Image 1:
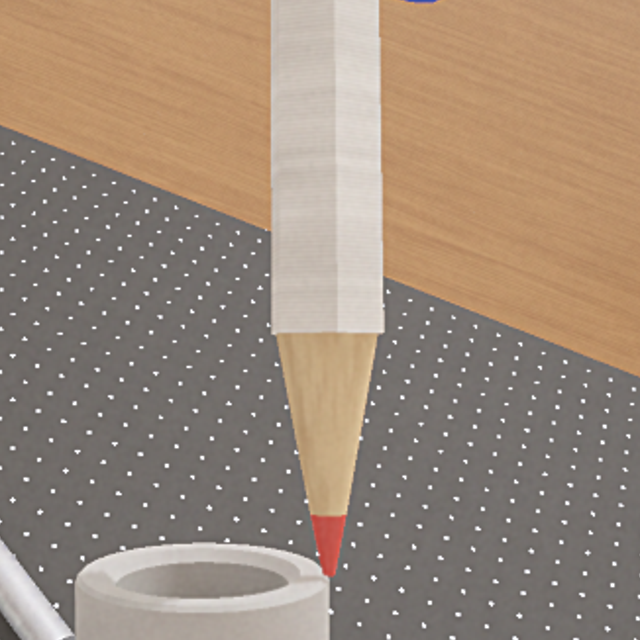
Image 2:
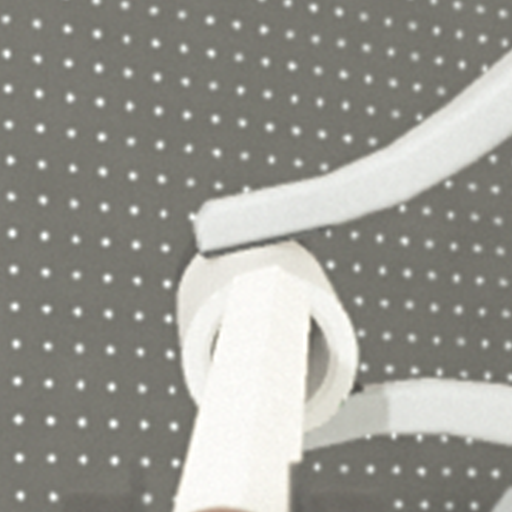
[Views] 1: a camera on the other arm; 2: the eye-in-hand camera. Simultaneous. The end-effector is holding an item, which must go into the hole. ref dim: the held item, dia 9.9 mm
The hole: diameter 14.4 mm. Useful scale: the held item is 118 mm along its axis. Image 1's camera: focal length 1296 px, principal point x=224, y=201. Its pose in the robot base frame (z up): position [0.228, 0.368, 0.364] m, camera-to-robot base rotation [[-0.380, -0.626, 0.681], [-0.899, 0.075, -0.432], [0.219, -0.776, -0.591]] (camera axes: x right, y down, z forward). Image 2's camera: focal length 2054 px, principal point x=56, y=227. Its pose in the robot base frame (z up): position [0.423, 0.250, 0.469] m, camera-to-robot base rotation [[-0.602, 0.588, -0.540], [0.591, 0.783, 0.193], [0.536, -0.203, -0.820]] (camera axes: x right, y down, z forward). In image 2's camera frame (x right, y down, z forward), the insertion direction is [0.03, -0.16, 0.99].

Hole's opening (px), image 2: x=270, y=359
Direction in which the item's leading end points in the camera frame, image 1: [0.00, 0.99, -0.13]
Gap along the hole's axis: 0.2 mm
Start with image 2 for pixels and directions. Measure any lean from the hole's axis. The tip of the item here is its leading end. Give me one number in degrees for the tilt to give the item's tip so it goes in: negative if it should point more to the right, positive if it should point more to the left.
+6°
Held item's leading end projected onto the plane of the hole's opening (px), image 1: x=328, y=577
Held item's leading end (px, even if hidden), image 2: x=271, y=273
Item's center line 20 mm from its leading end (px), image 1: x=326, y=330
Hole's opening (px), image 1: x=202, y=571
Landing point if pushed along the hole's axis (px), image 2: x=271, y=273
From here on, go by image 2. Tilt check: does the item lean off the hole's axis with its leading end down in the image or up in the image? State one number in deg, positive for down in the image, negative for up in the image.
-1
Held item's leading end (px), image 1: x=328, y=575
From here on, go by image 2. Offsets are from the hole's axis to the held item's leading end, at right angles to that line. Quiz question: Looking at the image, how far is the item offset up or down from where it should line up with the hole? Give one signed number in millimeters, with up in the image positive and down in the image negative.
+10.6 mm
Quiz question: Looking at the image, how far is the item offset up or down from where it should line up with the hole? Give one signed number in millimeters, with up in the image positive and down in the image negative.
+10.6 mm
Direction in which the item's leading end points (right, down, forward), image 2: [0.13, -0.17, 0.98]
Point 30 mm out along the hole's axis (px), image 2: x=290, y=421
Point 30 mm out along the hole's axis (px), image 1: x=201, y=213
